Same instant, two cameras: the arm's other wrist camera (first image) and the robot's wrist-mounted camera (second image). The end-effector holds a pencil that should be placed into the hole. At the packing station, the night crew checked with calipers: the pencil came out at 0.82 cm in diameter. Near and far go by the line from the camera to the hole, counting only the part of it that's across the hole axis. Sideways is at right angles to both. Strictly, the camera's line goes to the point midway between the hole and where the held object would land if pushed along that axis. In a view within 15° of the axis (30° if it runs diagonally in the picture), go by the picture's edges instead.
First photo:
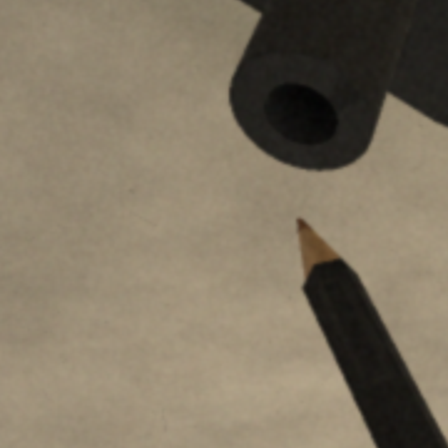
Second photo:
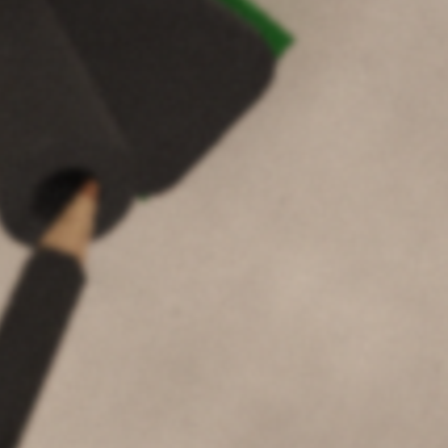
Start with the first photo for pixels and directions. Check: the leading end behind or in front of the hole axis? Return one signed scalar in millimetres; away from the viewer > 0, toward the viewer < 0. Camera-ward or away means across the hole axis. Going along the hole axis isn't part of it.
+9
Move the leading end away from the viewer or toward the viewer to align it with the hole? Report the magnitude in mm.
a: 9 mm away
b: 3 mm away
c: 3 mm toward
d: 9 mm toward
d
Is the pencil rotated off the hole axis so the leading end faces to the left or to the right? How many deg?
left, 25°
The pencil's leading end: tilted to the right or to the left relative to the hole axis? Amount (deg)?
left, 25°
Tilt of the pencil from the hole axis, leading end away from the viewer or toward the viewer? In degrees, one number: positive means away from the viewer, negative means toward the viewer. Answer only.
+21
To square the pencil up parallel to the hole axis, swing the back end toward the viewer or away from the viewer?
away
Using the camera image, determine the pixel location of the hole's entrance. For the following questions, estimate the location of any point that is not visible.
[301, 115]
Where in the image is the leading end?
[299, 219]
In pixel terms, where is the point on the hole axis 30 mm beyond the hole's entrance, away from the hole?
[243, 262]
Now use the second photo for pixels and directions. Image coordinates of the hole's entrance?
[68, 198]
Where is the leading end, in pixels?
[92, 184]
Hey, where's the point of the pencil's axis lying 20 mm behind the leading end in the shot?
[47, 292]
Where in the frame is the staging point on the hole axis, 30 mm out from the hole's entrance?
[130, 345]
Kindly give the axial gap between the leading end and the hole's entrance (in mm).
11 mm
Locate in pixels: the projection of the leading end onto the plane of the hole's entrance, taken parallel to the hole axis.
[71, 138]
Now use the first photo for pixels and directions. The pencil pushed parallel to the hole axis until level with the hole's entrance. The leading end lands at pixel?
[316, 171]
